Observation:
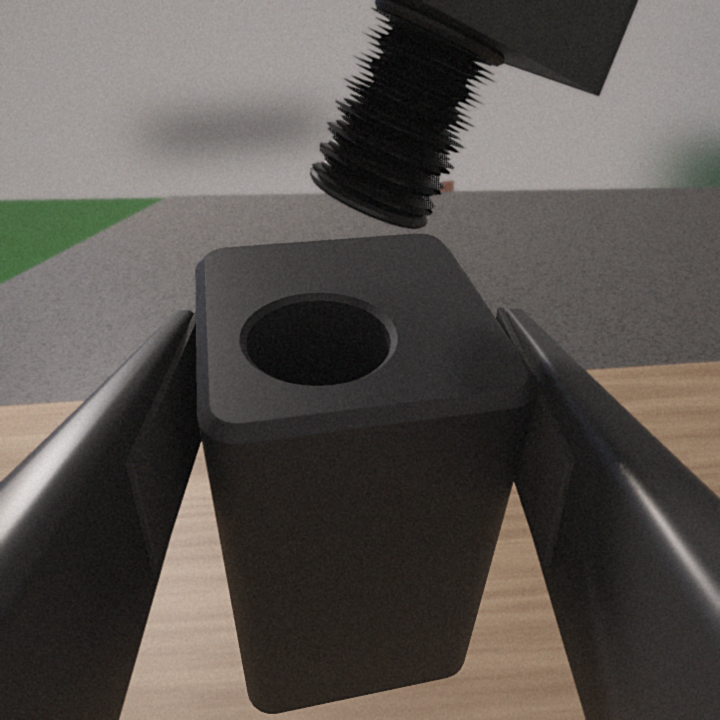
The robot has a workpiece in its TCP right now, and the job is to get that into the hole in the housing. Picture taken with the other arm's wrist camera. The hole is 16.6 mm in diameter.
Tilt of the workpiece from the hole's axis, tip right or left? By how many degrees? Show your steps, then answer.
Tip at (367, 201)
20 mm back along its center line: (441, 29)
If it were straight, that would be at (374, 15)
The difference has a component of 70.2 px right
At about 9.54 px/mm, that's 70.2 / 9.54 = 7.4 mm
Its rear end leans asin(7.4 / 20) = 22° that way, so its tip points left
So: Left, 22°
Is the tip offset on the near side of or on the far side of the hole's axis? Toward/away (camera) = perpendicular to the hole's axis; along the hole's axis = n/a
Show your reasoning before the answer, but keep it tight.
Tip at (367, 201), hole at (318, 334)
Gap along the axis ≈ 10.5 mm
Pushed straight in, it lands at (364, 276)
Its miss has a component of 58.8 px to the far side
Scale that way ≈ 4.45 px/mm
Offset = 58.8 / 4.45 = 13.2 mm
So: Far side
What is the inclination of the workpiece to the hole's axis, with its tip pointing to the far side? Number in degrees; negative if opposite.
-11
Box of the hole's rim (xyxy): [245, 295, 390, 381]
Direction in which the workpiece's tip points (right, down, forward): [-0.39, 0.82, 0.42]
